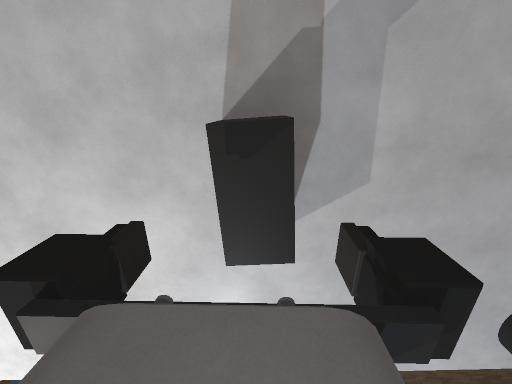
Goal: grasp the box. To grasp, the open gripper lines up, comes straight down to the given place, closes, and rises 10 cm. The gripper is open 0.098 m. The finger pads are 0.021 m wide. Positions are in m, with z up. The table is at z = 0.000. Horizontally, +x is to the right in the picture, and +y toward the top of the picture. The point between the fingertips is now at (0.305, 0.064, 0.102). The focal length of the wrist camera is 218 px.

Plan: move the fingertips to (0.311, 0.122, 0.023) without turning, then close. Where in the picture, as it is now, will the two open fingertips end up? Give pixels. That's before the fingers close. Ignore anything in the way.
(193, 118) and (322, 117)

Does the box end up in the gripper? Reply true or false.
true

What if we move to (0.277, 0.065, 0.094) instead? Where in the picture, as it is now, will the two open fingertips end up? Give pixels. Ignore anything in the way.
(105, 229) and (281, 230)

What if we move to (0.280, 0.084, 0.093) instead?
(104, 196) and (289, 197)
